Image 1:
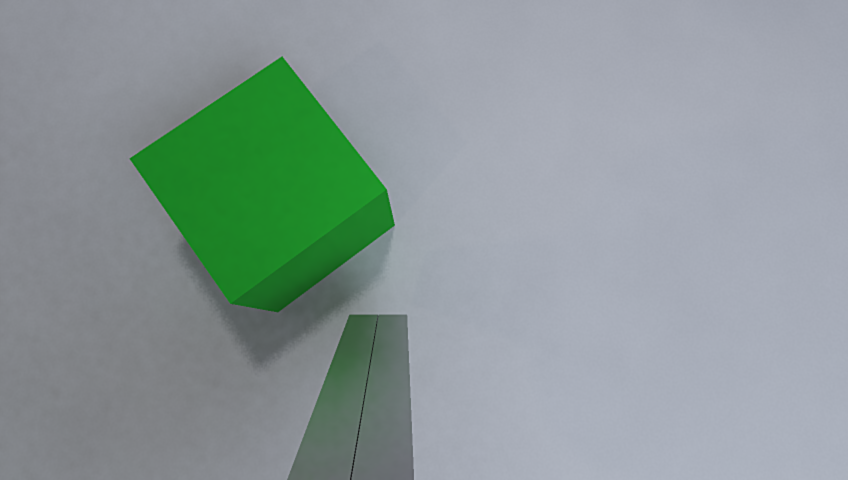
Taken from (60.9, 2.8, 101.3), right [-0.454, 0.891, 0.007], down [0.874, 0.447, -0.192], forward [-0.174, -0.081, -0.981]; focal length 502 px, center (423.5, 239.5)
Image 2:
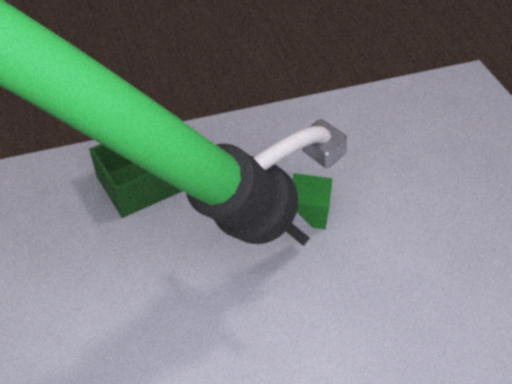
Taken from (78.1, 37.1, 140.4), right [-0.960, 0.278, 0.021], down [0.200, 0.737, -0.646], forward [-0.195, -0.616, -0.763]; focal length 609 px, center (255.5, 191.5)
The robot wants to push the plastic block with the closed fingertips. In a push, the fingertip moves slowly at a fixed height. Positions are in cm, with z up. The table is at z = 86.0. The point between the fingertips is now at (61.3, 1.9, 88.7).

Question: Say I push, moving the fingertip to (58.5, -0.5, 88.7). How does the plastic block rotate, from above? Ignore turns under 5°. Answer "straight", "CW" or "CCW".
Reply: CCW
